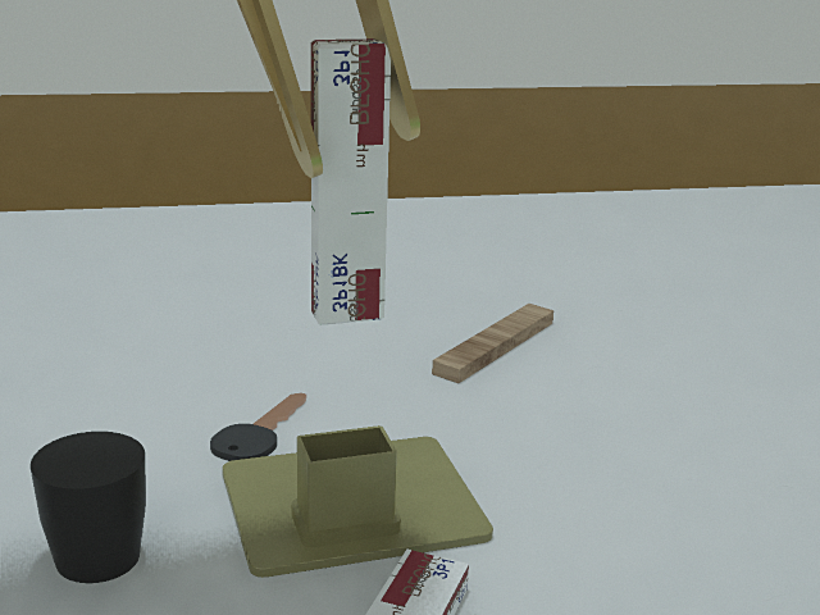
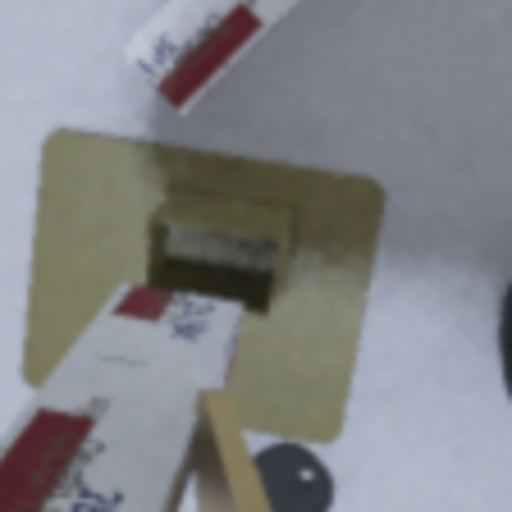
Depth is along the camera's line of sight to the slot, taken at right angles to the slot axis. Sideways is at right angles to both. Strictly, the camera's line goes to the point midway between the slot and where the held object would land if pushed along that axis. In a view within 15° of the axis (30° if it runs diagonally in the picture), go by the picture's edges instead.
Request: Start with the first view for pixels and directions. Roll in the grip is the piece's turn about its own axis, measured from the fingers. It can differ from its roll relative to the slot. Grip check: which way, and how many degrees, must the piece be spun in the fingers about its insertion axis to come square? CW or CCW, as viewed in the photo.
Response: CCW 7°
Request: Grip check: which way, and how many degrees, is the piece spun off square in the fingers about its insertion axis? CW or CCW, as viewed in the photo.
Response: CW 7°
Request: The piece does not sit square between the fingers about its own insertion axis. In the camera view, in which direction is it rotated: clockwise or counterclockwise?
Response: Clockwise
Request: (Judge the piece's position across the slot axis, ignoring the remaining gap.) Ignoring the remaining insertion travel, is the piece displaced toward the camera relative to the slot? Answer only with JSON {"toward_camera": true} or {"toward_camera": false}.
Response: {"toward_camera": true}
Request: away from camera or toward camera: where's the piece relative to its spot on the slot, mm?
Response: toward camera, 4.4 mm
